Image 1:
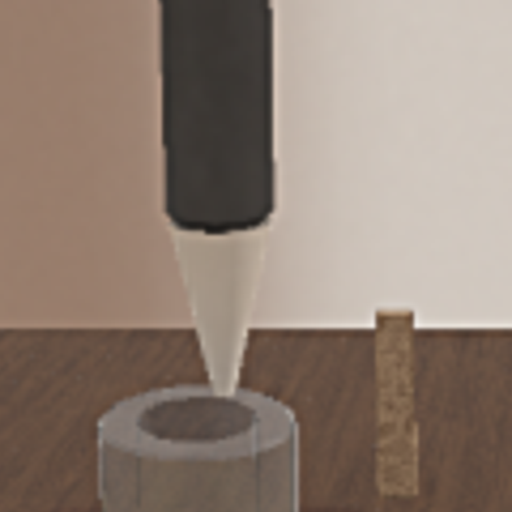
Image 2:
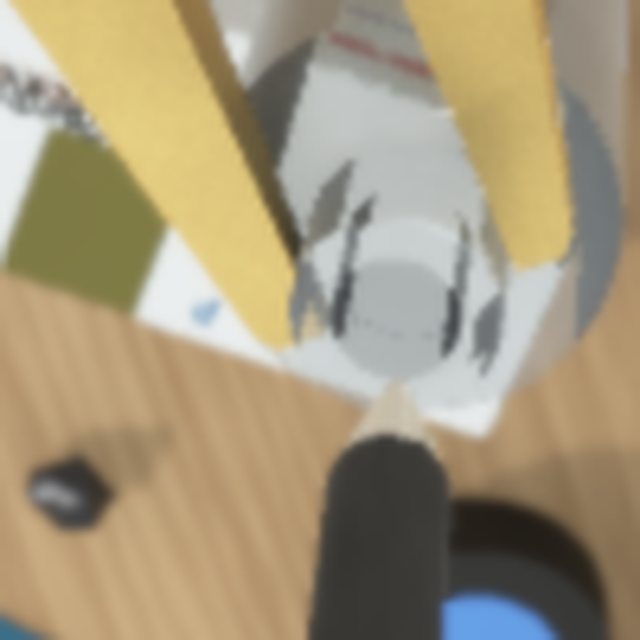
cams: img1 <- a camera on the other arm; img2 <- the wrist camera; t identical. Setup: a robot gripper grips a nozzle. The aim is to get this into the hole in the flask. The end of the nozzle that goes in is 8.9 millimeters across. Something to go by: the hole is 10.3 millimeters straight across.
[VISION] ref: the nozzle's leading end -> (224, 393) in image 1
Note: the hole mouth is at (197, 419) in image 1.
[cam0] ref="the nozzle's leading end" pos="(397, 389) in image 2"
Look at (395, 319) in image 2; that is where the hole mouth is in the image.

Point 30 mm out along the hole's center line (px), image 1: (189, 73)
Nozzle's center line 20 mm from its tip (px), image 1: (219, 170)
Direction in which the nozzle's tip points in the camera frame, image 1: [0.01, 0.96, 0.29]
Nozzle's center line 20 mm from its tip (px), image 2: (386, 515)
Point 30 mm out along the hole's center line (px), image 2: (366, 488)
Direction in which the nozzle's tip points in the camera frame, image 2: [-0.02, -0.52, 0.85]
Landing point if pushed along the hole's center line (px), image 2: (397, 388)
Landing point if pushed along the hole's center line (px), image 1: (224, 395)
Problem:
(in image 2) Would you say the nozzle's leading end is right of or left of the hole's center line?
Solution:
Right
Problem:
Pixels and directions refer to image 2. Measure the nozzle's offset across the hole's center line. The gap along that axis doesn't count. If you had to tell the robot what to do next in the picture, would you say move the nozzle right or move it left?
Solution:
I'd say move it left.
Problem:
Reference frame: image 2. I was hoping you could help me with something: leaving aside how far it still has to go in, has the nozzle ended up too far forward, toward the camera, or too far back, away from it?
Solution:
back
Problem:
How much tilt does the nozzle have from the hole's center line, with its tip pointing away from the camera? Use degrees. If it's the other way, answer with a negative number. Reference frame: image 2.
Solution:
-3
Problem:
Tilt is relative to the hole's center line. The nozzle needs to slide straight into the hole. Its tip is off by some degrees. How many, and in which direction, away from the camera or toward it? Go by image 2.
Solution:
3 degrees, toward the camera.
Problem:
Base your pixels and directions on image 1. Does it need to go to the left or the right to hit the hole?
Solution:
left
